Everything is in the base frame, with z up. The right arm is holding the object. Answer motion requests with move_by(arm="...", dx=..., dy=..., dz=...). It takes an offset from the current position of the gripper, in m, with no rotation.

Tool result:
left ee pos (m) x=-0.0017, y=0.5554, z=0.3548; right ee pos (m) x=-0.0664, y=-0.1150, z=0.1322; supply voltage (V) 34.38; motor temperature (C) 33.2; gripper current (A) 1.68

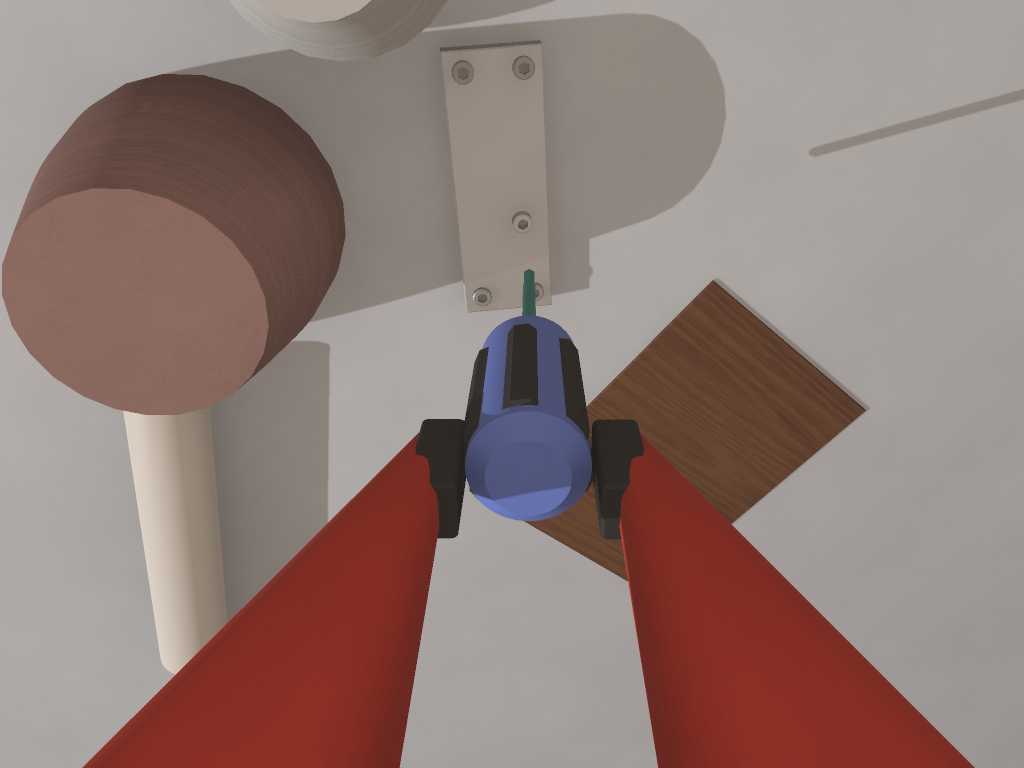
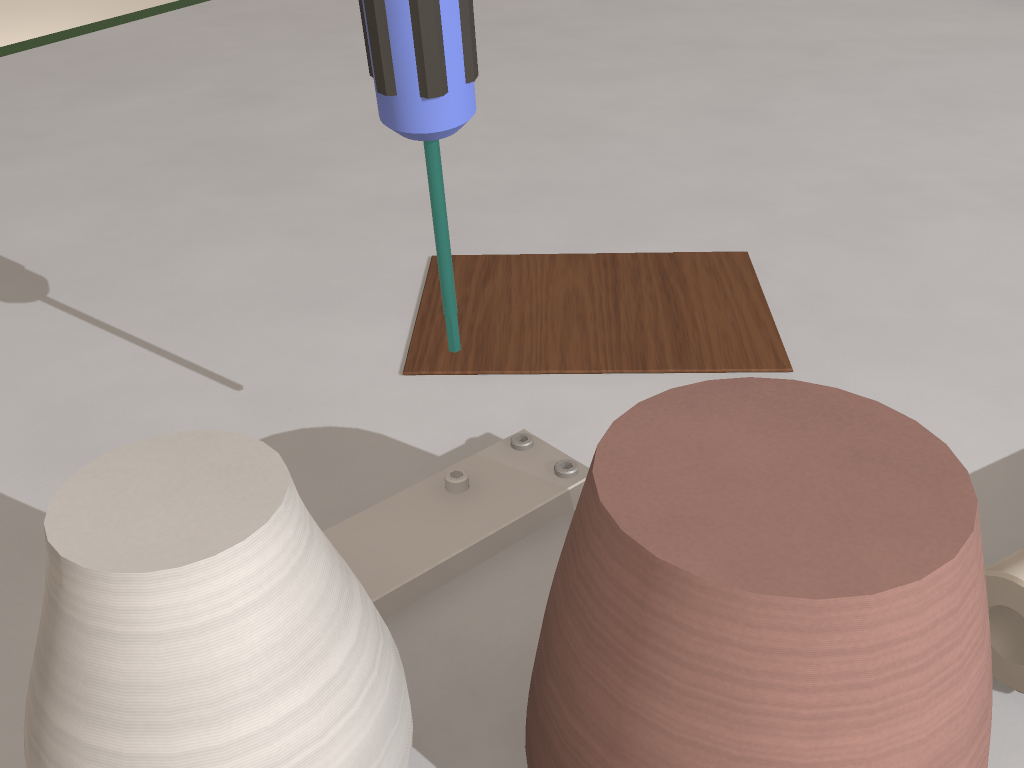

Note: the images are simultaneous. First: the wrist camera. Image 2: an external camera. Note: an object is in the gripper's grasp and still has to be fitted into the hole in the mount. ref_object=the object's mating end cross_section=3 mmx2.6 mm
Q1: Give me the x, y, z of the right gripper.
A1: x=-0.0664, y=-0.1150, z=0.1322
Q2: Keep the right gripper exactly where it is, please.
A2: move_by(arm="right", dx=0.0000, dy=0.0000, dz=0.0000)
